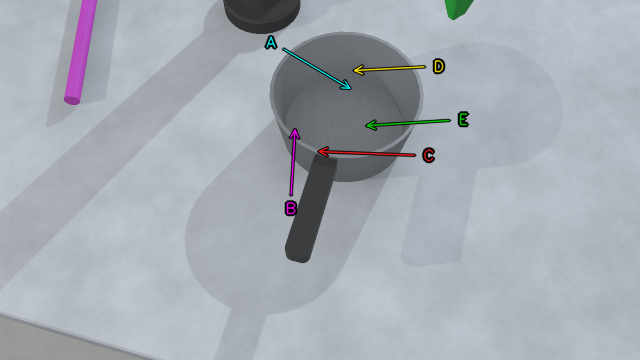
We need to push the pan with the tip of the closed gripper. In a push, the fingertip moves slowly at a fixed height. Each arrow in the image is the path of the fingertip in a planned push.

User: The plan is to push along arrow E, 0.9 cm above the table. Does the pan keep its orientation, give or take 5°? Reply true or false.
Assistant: true
